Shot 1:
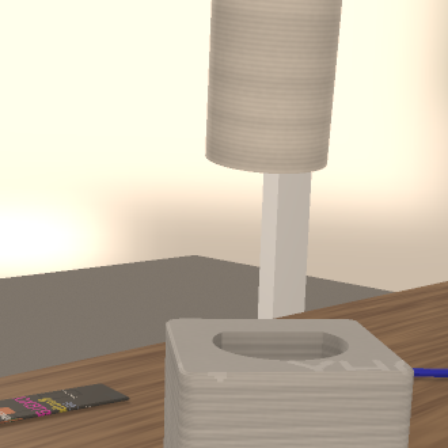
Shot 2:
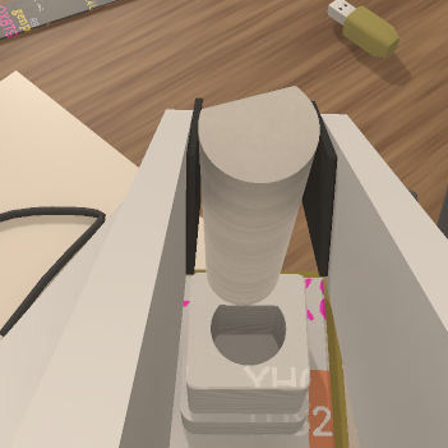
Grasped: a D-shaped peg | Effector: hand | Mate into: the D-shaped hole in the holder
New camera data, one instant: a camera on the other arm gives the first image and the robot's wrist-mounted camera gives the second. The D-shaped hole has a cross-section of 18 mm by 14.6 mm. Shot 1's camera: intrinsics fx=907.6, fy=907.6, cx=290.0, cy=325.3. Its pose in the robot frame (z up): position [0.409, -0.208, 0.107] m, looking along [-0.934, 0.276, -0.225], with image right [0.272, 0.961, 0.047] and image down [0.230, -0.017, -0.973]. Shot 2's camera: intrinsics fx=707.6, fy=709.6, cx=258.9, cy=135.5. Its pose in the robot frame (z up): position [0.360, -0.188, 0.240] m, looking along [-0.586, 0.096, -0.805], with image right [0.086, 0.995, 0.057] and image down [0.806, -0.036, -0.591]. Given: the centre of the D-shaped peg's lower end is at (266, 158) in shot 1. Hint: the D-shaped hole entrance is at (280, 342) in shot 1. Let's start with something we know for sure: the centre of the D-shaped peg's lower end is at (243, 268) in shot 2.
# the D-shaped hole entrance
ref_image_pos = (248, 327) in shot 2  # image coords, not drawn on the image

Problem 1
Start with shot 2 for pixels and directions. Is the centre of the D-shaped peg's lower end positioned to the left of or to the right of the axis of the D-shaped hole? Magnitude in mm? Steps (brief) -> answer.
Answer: Bottom at (243, 268), D-shaped hole at (248, 327)
Gap along the axis ≈ 23.5 mm
Pushed straight in, it lands at (239, 311)
Its miss has a component of 10.8 px to the left
Scale that way ≈ 4.19 px/mm
Offset = 10.8 / 4.19 = 2.6 mm
Final answer: 2.6 mm left

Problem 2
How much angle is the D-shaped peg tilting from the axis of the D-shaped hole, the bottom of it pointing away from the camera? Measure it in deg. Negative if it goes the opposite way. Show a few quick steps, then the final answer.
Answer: If it were straight, the D-shaped peg would be seen about 26° from end-on
It's seen about 16° from end-on
Its tail end leans 26 - 16 = 10° nearer to the camera, so its bottom points further from the camera
Final answer: 10

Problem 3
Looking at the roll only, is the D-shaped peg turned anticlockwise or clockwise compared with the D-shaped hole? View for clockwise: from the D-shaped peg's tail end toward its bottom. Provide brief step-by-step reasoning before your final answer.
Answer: Across its bottom, its midline runs from (207, 279) to (277, 258)
Matched to the D-shaped hole, that would run from (206, 268) to (279, 269)
So it's rolled about 17° anticlockwise
Final answer: Anticlockwise

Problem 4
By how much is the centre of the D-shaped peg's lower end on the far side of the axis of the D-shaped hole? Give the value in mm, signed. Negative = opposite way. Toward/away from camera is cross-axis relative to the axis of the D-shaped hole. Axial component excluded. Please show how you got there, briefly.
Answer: Shot 2: bottom at (243, 268), D-shaped hole at (248, 327)
Shot 1: bottom at (266, 158), D-shaped hole at (280, 342)
Let g be the gap along the axis, d the offset away from shot 2's camera, and s the offset to the right in shot 2
s ≈ -2.6 mm
In shot 2 it looks 11.9 mm out along the axis: 0.36 g + 0.93 d + 0.02 s = 11.9
In shot 1 it looks 23.6 mm out along the axis: 0.97 g + 0.24 d + 0.03 s = 23.6
Solving: g = 23.5 mm, d = 3.8 mm
Final answer: 3.8

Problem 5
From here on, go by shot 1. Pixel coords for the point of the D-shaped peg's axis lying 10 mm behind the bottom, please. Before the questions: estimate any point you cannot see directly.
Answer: (271, 79)

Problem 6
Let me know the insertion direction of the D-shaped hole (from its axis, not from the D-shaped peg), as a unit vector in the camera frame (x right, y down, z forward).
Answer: [-0.05, 0.97, 0.23]

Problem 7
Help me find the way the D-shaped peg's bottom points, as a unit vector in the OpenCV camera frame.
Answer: [-0.08, 0.92, 0.39]

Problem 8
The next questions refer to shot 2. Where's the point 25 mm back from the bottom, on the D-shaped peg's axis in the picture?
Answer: (247, 230)

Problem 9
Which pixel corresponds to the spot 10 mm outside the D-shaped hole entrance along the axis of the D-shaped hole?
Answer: (250, 311)

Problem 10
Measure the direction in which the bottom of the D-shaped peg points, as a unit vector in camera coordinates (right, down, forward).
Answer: [-0.05, 0.44, 0.90]

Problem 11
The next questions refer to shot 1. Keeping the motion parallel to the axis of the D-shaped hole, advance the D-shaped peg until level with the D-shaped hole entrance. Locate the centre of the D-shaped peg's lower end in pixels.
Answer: (259, 335)

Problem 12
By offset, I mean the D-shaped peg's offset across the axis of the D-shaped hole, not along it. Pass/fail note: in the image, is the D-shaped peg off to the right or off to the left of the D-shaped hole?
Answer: Off to the left

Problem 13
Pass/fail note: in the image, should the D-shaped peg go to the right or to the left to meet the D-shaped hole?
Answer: To the right
